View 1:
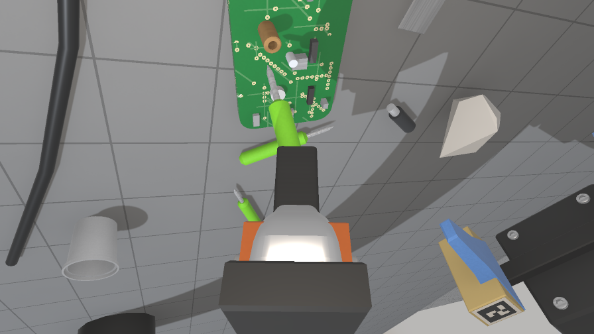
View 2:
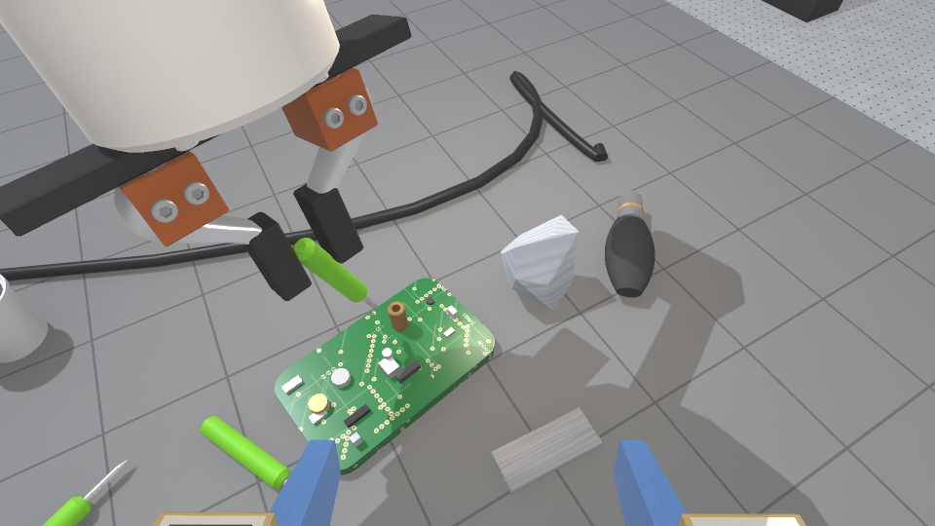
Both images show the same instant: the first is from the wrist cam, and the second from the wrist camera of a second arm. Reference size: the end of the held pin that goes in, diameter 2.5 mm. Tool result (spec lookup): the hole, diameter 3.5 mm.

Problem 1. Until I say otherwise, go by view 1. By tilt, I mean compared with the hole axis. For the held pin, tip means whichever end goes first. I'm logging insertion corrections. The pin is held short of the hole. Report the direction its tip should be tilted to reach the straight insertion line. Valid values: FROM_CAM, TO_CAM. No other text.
FROM_CAM
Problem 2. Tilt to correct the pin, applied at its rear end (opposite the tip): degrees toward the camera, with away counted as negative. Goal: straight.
18°
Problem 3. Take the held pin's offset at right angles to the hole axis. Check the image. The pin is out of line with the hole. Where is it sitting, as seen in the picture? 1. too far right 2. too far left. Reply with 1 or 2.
2
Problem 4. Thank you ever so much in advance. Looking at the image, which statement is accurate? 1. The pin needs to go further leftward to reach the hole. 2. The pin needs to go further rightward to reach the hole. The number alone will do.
2
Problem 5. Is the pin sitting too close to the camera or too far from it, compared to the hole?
Too far
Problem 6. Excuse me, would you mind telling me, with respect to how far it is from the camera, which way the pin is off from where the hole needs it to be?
Too far from the camera
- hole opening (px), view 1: [272, 45]
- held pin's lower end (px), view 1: [267, 65]
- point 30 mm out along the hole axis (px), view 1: [292, 95]
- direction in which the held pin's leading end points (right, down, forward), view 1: [-0.25, -0.92, 0.30]
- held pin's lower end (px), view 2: [378, 308]
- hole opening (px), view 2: [396, 308]
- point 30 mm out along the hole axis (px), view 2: [384, 262]
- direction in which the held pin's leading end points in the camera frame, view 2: [0.26, 0.40, 0.88]
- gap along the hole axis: 3 mm
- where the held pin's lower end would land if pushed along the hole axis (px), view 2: [379, 312]
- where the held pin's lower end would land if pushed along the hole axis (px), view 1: [266, 60]
